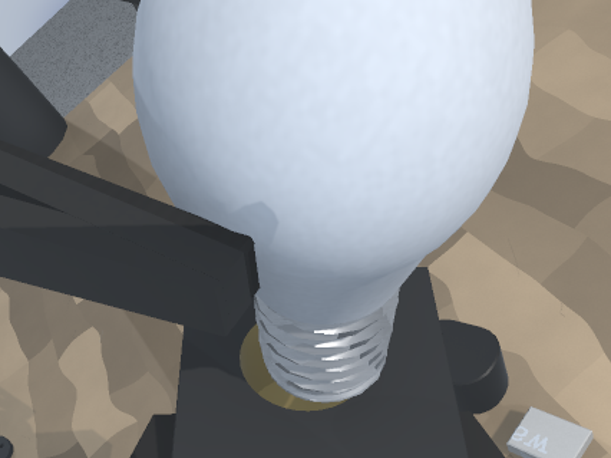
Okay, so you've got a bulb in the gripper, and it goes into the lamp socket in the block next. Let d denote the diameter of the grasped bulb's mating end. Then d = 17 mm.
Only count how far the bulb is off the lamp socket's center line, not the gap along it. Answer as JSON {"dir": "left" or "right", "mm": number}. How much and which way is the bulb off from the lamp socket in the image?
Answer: {"dir": "right", "mm": 2.5}
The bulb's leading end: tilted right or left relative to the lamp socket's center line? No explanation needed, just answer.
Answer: Right
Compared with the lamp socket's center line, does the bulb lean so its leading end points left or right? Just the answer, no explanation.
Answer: Right
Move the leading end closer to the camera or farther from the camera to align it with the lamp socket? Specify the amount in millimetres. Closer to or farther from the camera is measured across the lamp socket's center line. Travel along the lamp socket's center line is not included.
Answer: 1.2 mm farther
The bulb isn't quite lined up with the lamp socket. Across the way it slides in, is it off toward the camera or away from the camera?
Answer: toward
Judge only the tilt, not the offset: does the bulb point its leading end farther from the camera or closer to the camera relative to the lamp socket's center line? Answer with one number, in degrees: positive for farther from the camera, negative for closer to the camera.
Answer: +5.0
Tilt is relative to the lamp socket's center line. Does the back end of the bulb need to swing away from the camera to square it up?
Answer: Yes
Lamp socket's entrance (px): (305, 356)
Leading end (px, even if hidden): (324, 351)
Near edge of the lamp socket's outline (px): (299, 410)
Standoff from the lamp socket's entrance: 2.8 mm
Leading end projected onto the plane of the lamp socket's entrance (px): (323, 364)
